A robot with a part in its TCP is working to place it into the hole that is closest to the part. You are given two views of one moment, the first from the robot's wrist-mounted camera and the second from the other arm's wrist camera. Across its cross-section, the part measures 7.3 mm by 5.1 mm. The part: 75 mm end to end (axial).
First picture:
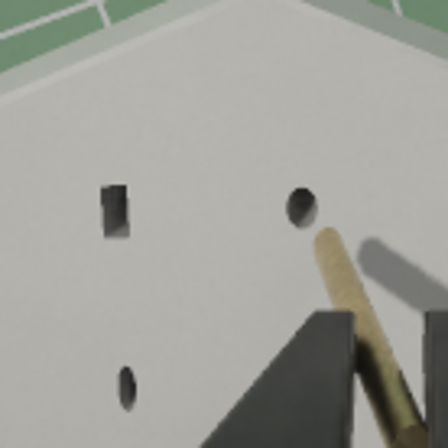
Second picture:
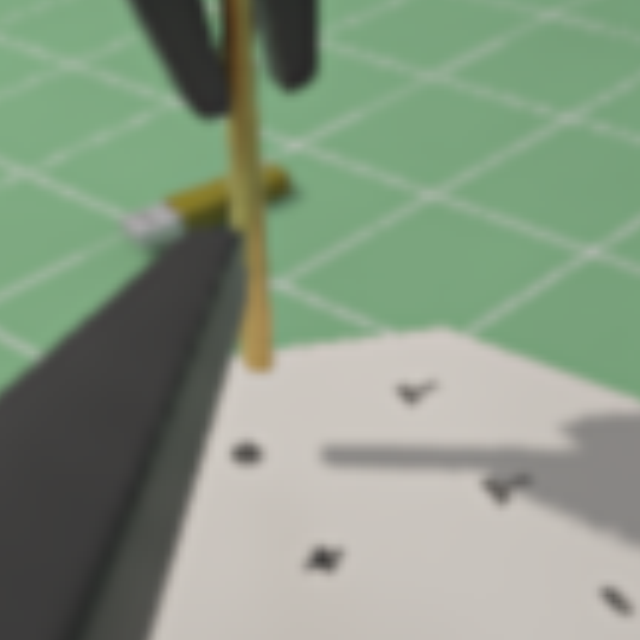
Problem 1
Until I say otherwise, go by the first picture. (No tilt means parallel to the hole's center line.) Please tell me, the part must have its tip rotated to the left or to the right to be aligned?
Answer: To the right.
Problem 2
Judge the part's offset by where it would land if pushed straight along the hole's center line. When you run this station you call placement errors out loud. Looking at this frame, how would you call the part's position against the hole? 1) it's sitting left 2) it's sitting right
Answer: 2
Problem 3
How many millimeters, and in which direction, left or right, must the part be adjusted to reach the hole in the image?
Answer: 4.0 mm, left
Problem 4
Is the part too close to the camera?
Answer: No.
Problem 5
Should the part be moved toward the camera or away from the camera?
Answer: toward the camera
